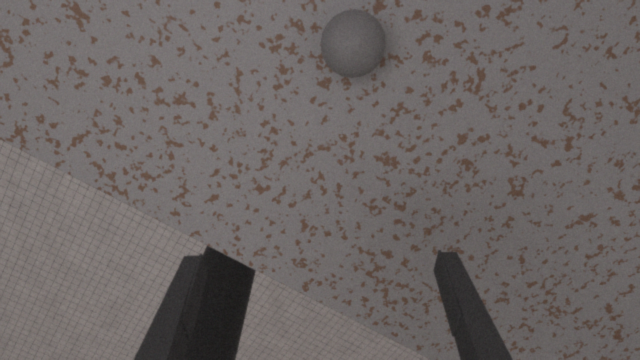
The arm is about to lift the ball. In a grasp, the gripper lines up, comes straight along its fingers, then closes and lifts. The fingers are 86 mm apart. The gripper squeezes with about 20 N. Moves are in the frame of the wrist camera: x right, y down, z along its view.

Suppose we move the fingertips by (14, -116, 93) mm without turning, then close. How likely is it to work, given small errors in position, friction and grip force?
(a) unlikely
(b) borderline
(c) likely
c
